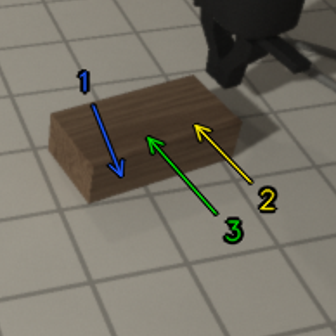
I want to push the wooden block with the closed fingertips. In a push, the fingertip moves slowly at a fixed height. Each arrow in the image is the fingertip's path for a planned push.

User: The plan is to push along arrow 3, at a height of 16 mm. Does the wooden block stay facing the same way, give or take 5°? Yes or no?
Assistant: Yes
